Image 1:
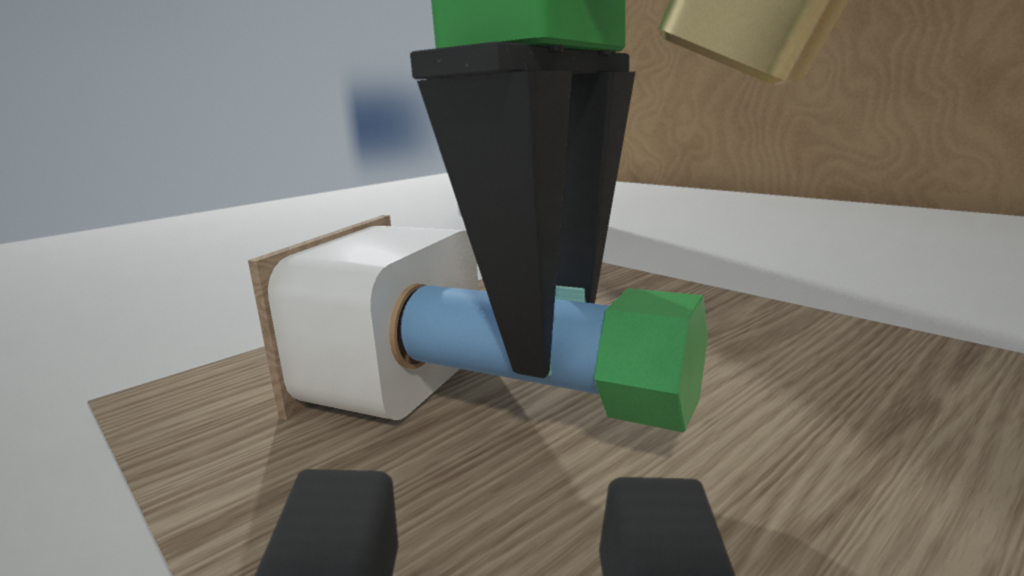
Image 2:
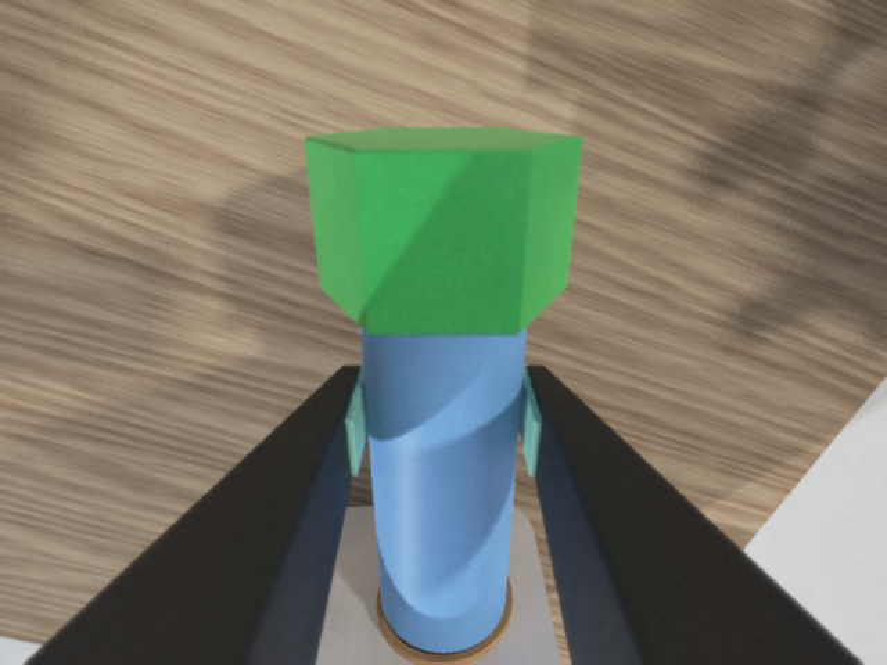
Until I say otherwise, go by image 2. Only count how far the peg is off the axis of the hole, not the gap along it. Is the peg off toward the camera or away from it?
toward
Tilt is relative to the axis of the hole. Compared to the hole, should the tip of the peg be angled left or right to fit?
Right.
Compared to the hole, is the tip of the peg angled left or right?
Left.
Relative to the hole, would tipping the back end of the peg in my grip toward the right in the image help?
No
